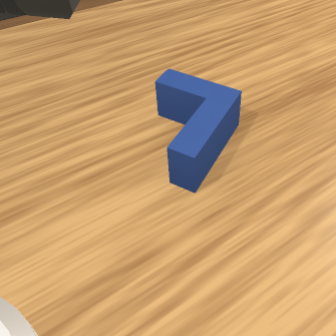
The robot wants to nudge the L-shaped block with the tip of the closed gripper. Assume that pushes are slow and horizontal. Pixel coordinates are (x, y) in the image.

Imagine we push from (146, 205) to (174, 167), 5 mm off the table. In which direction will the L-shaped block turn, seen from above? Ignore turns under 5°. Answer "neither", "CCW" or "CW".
neither
